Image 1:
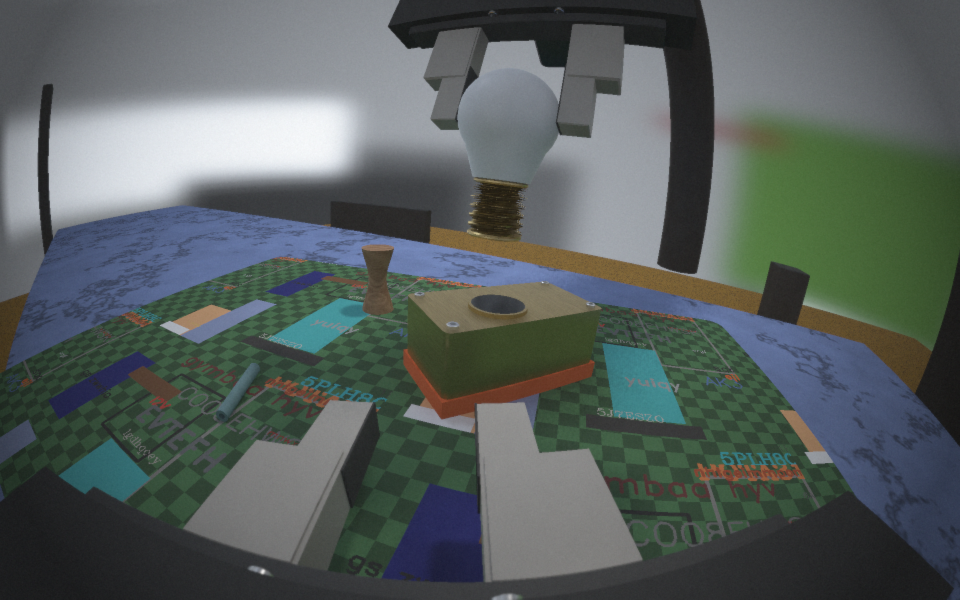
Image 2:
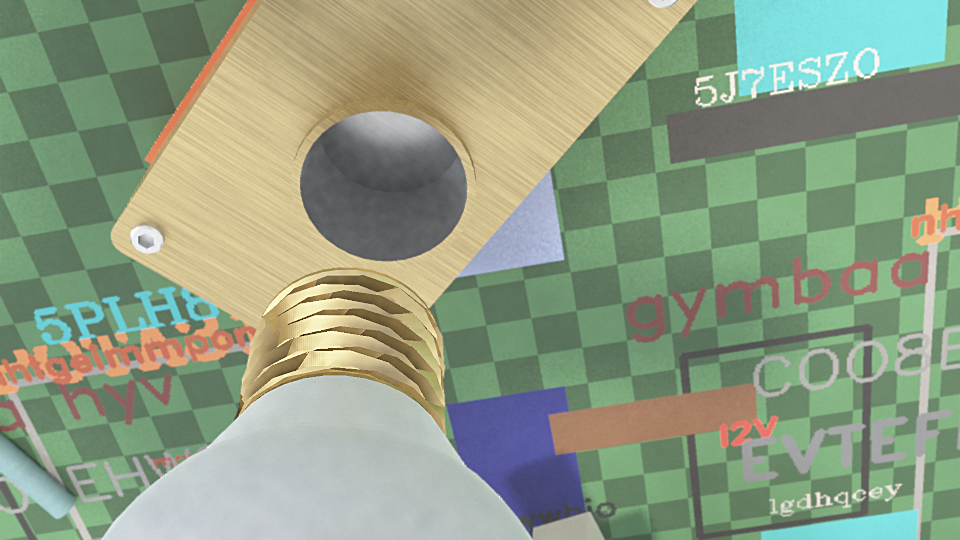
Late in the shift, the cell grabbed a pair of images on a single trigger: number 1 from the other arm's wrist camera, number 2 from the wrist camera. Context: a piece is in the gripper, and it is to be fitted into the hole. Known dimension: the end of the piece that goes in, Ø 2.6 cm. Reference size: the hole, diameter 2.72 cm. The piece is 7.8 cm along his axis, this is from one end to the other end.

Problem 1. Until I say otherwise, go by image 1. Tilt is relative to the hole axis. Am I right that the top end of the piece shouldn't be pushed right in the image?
Yes
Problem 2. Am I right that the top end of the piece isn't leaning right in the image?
No
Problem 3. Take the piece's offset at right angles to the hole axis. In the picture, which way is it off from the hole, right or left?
left
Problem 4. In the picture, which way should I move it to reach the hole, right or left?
right
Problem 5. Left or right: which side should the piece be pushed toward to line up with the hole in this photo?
right
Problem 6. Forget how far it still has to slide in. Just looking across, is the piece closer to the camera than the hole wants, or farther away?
closer
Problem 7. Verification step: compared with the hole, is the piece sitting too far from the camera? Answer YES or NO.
NO
